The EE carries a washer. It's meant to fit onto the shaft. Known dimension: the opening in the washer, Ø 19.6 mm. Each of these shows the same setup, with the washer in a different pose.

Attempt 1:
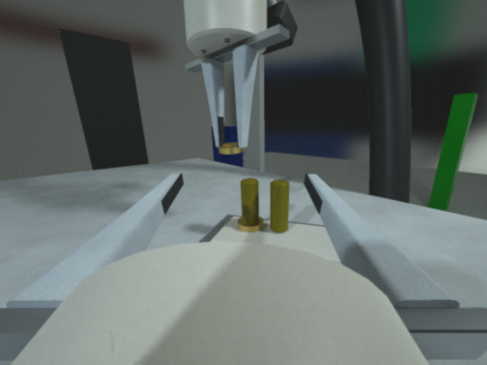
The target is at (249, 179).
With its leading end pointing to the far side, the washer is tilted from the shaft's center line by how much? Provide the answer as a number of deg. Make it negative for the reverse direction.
7
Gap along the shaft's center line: 26.3 mm

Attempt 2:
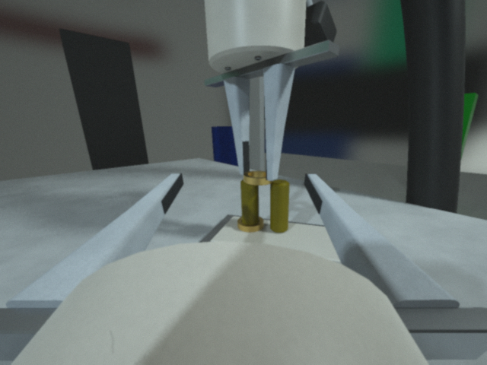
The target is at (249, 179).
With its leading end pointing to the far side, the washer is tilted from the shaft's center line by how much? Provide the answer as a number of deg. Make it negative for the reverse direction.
3
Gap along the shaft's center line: 1.0 mm
